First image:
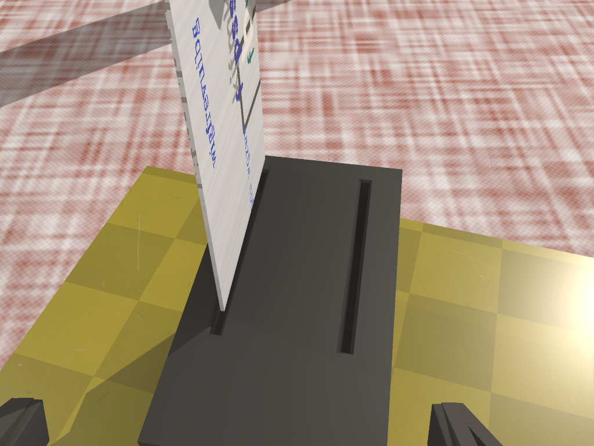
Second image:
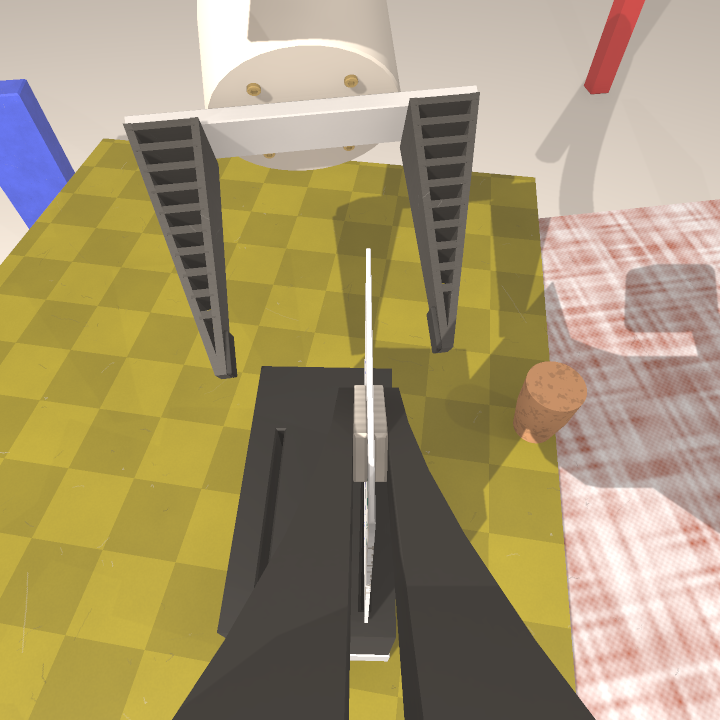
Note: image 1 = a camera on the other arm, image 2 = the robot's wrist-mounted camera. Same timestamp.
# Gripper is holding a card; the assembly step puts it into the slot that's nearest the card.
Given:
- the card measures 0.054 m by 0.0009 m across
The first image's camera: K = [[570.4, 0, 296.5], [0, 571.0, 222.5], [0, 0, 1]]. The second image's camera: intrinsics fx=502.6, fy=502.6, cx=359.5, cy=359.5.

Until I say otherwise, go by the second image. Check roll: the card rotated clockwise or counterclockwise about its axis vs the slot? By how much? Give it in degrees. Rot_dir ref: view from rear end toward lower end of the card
1° counterclockwise
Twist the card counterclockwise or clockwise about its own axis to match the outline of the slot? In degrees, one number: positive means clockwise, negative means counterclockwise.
1
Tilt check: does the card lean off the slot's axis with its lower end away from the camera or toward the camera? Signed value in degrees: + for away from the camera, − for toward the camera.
0
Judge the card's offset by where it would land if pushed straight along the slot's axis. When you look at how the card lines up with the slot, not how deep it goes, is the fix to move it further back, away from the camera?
Yes
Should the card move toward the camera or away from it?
away
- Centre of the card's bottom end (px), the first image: (245, 225)
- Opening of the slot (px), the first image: (241, 241)
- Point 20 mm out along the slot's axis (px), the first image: (235, 185)
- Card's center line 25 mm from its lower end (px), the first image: (237, 152)
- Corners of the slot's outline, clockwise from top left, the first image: (258, 169), (267, 170), (219, 333), (208, 332)
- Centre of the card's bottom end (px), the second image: (365, 524)
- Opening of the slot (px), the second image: (366, 511)
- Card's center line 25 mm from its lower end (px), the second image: (366, 494)
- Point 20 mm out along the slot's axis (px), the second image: (366, 487)
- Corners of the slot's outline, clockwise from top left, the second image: (363, 431), (371, 431), (369, 609), (360, 609)
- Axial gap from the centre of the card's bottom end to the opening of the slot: 1.3 mm
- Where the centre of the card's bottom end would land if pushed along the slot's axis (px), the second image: (365, 525)
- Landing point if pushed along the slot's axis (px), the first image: (246, 229)
